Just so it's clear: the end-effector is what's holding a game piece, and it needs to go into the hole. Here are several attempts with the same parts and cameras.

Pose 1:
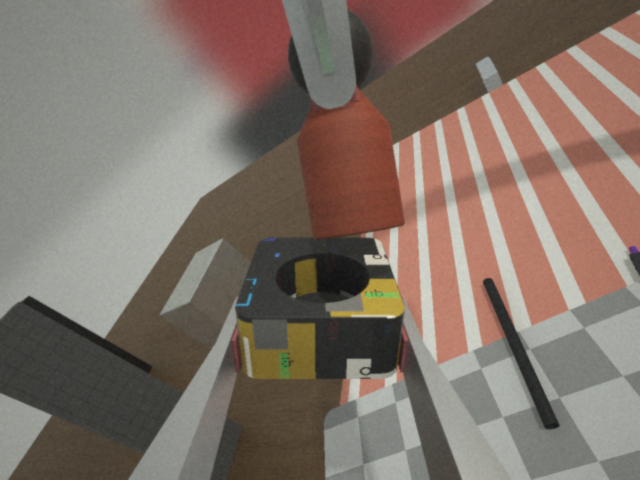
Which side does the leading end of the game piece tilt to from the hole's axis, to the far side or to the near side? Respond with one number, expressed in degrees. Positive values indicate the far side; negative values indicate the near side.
-22

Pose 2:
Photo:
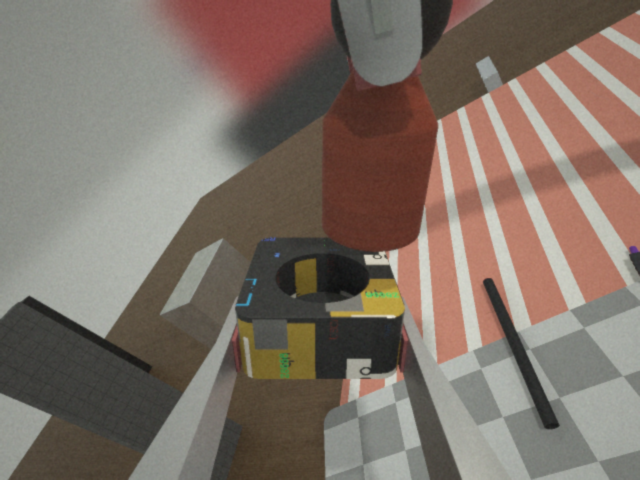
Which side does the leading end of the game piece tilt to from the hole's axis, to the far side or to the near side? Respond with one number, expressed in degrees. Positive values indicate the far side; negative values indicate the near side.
6
